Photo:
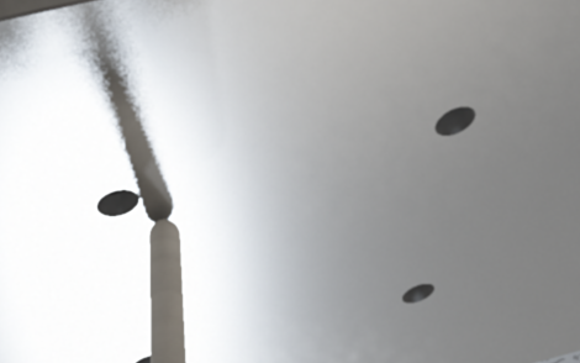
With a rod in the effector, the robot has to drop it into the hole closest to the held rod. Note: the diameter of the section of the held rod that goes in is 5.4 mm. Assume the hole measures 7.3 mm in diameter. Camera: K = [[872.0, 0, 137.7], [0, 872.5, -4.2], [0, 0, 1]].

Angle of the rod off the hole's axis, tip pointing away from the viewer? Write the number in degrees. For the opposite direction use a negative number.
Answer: +3
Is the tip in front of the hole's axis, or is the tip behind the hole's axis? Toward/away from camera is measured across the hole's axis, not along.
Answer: behind
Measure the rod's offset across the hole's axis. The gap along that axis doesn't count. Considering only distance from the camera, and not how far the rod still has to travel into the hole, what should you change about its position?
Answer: Move it closer to the camera
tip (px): (164, 222)
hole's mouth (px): (118, 203)
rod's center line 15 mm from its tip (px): (166, 302)
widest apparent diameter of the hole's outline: 44 px
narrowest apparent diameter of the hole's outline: 26 px
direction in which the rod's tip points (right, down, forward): [0.00, -0.63, 0.78]
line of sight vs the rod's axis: 53°
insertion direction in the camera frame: [-0.21, -0.63, 0.75]
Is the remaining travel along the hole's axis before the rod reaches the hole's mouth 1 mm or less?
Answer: yes
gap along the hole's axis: 0.03 cm
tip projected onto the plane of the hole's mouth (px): (164, 221)
